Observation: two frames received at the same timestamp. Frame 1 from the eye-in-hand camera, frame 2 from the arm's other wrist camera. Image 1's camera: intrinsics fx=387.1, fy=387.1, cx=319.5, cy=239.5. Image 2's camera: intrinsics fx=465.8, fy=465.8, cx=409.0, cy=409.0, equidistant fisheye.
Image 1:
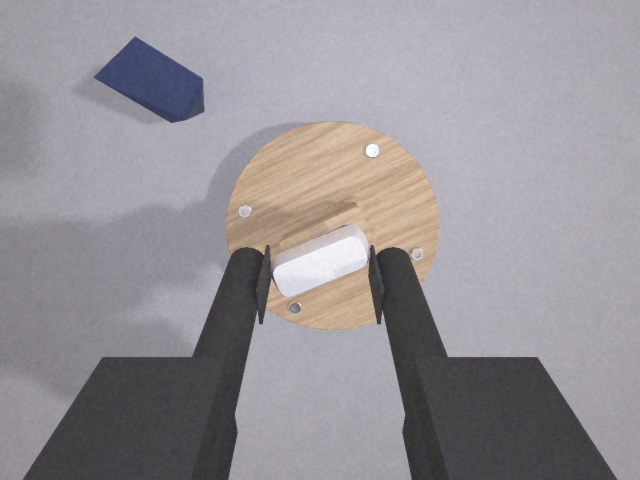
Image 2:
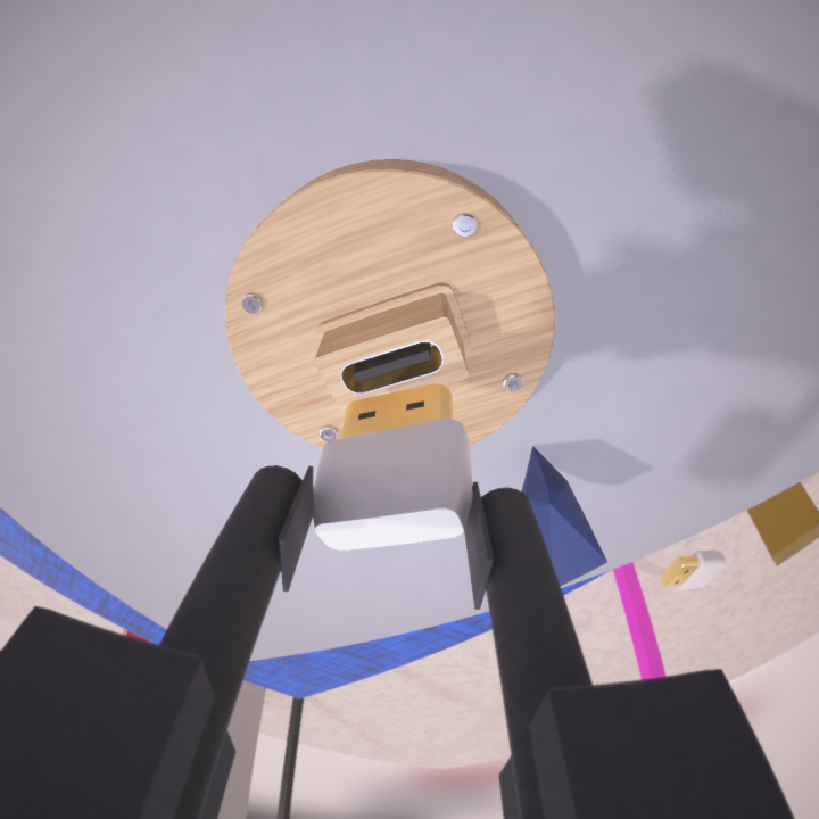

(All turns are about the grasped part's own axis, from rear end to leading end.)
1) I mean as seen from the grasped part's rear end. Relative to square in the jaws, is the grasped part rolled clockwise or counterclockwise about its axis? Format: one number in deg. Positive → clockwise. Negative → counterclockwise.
-23

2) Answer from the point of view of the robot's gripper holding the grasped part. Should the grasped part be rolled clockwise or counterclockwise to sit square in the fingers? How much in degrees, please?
23° clockwise

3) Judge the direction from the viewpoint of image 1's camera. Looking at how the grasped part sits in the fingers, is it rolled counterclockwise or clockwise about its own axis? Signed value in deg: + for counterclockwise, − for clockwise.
23
